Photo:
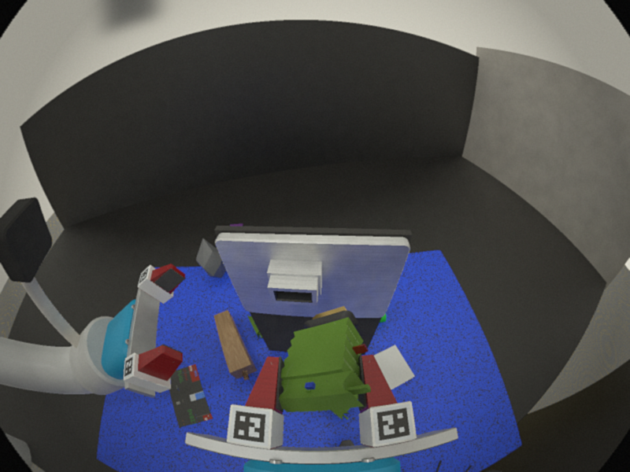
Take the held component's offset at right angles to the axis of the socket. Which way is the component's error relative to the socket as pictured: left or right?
Right
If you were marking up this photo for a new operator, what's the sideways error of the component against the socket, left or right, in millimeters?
Right, 24.8 mm
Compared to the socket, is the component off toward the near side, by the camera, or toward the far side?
Toward the near side, 2.8 mm.
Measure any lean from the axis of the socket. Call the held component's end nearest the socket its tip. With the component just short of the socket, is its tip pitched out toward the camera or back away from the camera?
Back away from the camera
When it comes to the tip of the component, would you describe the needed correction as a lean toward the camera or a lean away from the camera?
Toward
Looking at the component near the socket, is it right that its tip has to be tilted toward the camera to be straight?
Yes
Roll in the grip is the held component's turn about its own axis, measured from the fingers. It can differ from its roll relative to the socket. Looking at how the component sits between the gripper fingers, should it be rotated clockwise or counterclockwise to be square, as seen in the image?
Clockwise
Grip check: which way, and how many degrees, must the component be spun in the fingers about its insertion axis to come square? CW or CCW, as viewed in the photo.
CW 28°
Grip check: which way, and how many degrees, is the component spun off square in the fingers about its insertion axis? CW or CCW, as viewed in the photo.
CCW 28°
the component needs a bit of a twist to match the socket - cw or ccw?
cw
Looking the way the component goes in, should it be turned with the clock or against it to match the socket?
With it
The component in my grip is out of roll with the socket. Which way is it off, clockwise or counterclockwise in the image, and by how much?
Counterclockwise, by 30°.
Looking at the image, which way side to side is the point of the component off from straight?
Right
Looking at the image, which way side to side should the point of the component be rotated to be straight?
Left
